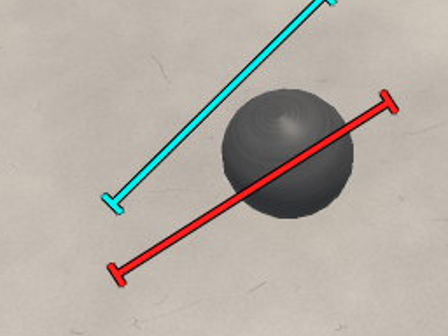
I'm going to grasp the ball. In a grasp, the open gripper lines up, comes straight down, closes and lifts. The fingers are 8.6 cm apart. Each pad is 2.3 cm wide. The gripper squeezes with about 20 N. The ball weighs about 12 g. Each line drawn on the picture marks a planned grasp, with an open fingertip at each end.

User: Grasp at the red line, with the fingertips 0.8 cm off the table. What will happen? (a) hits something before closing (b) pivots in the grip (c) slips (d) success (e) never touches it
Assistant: d
